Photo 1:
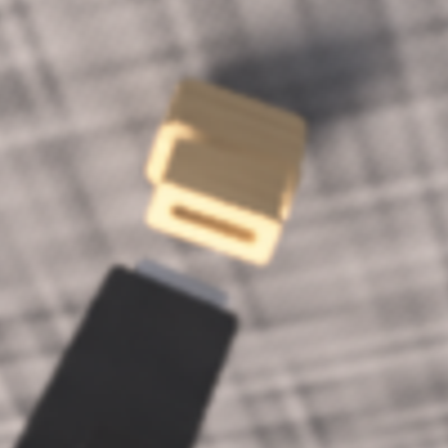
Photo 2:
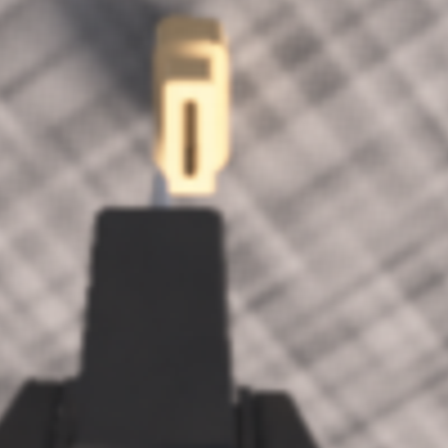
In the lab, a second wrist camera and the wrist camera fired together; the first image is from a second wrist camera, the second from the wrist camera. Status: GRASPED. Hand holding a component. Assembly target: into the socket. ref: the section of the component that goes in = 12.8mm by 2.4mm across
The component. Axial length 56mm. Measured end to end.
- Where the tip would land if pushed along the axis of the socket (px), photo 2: (164, 155)
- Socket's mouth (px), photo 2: (189, 139)
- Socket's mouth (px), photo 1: (213, 224)
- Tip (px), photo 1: (184, 281)
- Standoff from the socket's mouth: 20 mm
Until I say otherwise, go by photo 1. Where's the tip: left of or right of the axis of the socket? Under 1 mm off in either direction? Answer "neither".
Left
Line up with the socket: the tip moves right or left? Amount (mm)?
2 mm right
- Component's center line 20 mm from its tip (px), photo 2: (159, 296)
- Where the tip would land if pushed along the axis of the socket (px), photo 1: (203, 197)
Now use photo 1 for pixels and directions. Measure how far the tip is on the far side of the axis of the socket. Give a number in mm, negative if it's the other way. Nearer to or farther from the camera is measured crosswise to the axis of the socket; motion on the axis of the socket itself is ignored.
-4
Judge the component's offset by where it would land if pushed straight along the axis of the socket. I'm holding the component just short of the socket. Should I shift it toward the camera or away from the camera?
I should shift it away from the camera.
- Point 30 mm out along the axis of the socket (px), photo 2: (187, 227)
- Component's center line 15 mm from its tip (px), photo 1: (151, 353)
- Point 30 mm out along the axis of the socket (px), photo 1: (184, 361)
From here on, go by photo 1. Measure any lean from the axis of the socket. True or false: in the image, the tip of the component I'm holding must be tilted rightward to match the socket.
False
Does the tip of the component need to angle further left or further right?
Further left
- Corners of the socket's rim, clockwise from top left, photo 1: (172, 201), (259, 231), (253, 246), (167, 216)
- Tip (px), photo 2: (161, 210)
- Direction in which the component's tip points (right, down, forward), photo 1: [0.09, -0.43, 0.90]
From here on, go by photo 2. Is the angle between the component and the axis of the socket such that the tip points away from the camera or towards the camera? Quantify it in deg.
7° towards
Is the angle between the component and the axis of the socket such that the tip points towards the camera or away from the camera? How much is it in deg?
7° towards
